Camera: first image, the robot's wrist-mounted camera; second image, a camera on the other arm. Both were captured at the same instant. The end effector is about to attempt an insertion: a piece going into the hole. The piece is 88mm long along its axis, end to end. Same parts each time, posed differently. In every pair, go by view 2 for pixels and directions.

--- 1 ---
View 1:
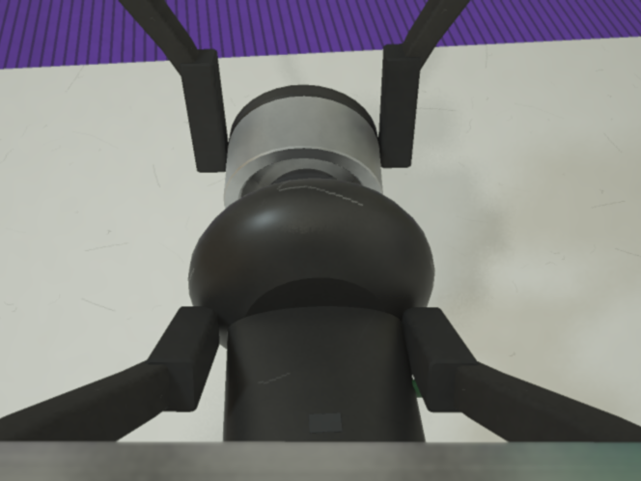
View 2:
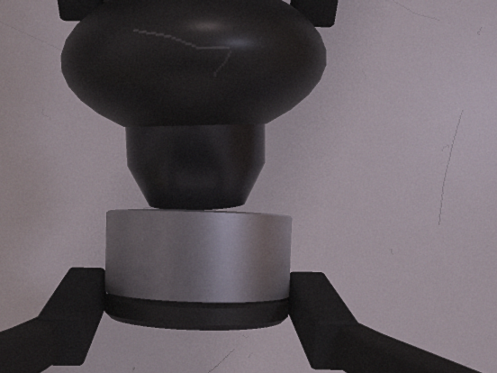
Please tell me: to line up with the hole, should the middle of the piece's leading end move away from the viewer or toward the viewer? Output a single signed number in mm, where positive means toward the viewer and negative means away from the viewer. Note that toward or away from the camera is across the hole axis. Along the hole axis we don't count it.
-4
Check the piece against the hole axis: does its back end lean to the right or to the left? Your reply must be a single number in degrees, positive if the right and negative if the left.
-3
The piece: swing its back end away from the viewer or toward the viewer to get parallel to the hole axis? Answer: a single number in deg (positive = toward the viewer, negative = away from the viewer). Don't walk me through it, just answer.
-10
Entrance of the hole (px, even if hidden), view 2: [199, 214]
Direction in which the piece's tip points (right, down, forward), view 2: [0.02, 0.97, 0.24]

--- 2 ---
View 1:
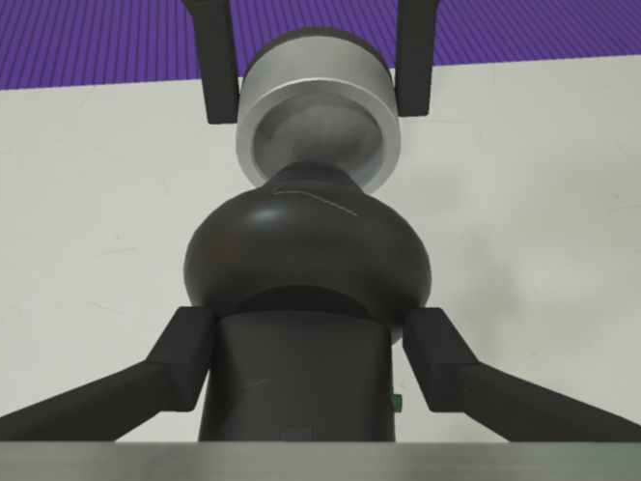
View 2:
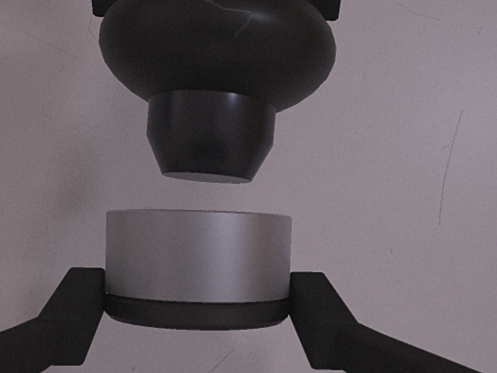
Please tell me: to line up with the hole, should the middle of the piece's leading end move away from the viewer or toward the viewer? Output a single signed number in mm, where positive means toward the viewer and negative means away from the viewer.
6
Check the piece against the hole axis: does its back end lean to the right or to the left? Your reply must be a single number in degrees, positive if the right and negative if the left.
3
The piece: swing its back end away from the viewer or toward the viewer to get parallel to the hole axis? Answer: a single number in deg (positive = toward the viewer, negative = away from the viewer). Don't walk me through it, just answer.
0
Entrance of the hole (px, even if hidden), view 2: [199, 214]
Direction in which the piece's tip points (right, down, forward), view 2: [-0.08, 0.99, 0.06]
